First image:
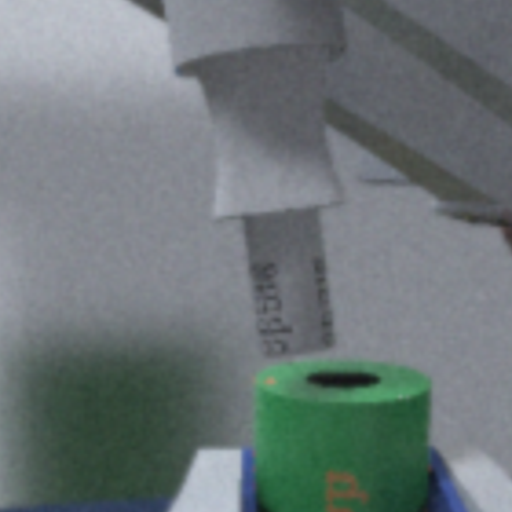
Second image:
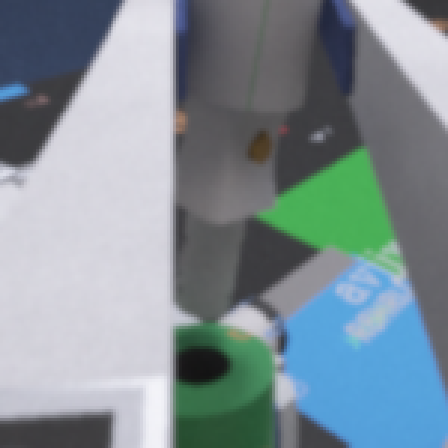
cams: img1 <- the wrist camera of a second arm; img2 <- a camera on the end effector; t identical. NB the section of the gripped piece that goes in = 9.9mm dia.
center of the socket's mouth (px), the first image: (343, 379)
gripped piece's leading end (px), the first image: (298, 351)
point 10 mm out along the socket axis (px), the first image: (344, 307)
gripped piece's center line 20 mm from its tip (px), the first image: (278, 196)
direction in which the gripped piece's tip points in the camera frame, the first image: [0.12, 0.99, 0.11]
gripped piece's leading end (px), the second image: (201, 303)
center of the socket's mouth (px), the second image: (199, 365)
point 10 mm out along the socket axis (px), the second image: (199, 303)
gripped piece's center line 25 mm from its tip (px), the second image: (227, 158)
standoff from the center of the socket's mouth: 5.2 mm
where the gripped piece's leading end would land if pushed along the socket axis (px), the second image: (201, 333)
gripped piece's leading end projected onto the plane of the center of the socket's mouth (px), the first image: (298, 390)

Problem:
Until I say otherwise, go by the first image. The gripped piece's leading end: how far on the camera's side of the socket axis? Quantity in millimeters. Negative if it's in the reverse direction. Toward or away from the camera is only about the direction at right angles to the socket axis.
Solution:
6.2

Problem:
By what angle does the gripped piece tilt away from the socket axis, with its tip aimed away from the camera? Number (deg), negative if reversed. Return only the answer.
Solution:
-6.1

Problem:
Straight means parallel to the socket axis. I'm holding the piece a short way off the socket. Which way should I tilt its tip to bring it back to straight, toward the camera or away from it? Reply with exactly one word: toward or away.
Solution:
away

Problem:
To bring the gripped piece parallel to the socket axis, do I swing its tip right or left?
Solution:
left

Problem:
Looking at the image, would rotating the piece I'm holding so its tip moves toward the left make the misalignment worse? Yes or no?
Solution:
No

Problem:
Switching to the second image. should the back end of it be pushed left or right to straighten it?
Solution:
left

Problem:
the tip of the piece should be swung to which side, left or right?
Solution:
right
